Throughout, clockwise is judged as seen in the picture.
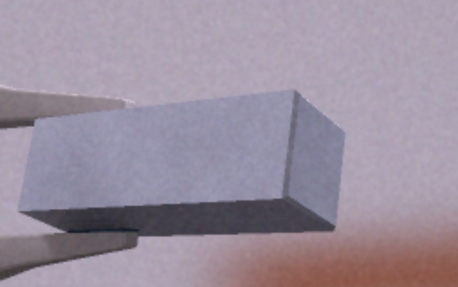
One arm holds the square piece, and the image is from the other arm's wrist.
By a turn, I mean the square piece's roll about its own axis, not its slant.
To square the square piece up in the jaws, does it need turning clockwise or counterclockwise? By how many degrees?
counterclockwise, 15.7°
